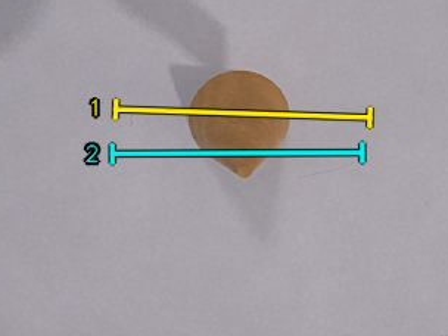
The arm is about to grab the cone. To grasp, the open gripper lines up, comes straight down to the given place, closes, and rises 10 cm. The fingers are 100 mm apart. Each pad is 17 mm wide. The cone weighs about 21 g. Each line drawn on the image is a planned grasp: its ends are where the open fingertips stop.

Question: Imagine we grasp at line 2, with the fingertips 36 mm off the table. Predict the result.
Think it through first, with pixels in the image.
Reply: Open fingertips: [112, 153] and [362, 152]
Way in: clear.
The fingers overlap it by 19 mm from their tips.
Width at the pads: 17 mm
Once gripped, the pads press on it about 20° from head-on.
Weight: about 21 g
Center of mass: [240, 132], 0 mm horizontally from the middle of where it's gripped
The pads can hold that.
Answer: It's held firmly, and lifts cleanly.
